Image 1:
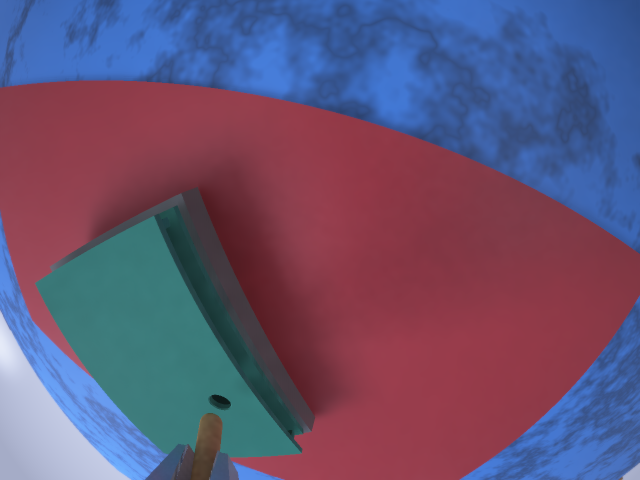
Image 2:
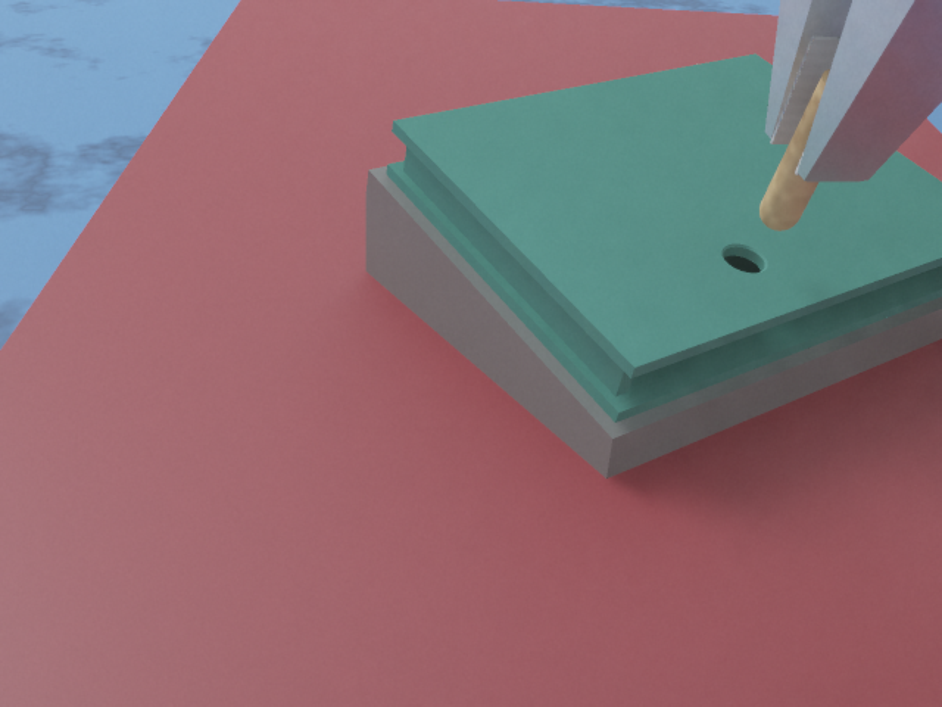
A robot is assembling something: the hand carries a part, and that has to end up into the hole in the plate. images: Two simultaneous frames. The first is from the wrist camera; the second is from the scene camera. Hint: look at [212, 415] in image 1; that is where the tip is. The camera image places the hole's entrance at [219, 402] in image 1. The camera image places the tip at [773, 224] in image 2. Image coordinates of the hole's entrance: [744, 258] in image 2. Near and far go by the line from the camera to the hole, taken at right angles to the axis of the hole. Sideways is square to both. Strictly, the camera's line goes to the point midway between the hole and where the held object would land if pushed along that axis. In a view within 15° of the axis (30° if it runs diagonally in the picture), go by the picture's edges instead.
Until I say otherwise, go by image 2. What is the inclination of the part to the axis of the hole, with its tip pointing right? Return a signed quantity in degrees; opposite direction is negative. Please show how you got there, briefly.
Tip at [773, 224]
10 mm back along its center line: [792, 186]
If it were straight, that would be at [791, 181]
The difference has a component of 2.9 px right
At about 5.46 px/mm, that's 2.9 / 5.46 = 0.5 mm
Its rear end leans asin(0.5 / 10) = 3° that way, so its tip points left
So: -3
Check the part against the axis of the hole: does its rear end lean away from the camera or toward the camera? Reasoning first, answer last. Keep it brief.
Tip at [773, 224]
10 mm back along its center line: [792, 186]
If it were straight, that would be at [791, 181]
The difference has a component of 3.7 px toward the camera
At about 2.61 px/mm, that's 3.7 / 2.61 = 1.4 mm
Its rear end leans asin(1.4 / 10) = 8° that way, so its tip points away from the camera
So: toward
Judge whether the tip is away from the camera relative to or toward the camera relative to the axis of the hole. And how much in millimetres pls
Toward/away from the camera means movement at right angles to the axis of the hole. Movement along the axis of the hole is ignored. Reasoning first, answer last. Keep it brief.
Image 2: tip at [773, 224], hole at [744, 258]
Image 1: tip at [212, 415], hole at [219, 402]
Let g be the gap along the axis, d the offset away from image 2's camera, and s the offset to the right in image 2
s ≈ 2.6 mm
In image 2 it looks 7.9 mm out along the axis: 0.84 g + 0.54 d = 7.9
In image 1 it looks -0.9 mm across the axis (right is positive): -0.97 d + 0.22 s = -0.9
Solving: g = 8.4 mm, d = 1.5 mm
So: away, 1.5 mm
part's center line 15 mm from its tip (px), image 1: [207, 451]
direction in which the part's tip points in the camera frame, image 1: [-0.16, -0.35, 0.92]
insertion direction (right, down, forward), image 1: [-0.02, -0.31, 0.95]
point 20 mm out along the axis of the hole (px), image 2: [779, 173]
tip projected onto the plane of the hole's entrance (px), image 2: [758, 259]
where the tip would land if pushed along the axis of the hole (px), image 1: [218, 397]
